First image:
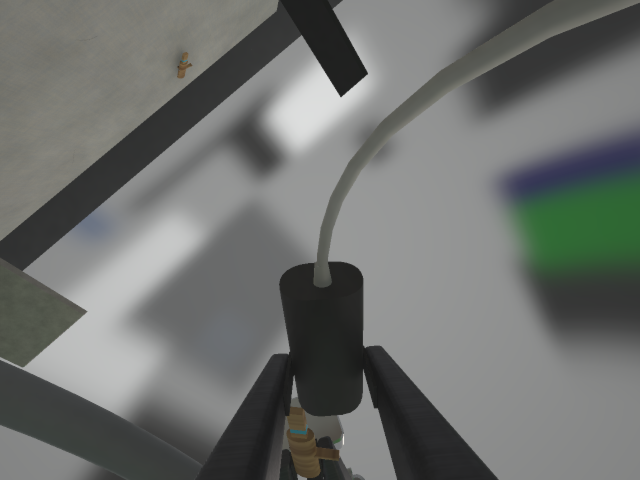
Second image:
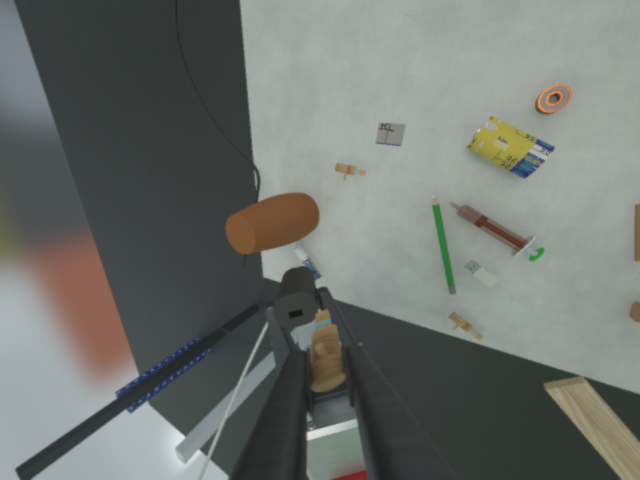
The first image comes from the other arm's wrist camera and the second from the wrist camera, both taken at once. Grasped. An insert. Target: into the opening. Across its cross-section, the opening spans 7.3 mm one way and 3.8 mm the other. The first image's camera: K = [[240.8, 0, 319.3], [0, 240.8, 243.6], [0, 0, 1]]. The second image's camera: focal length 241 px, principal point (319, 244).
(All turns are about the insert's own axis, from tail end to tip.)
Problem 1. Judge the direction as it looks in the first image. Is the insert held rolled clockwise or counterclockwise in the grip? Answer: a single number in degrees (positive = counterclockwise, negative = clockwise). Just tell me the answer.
-21.4
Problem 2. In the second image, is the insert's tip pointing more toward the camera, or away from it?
away
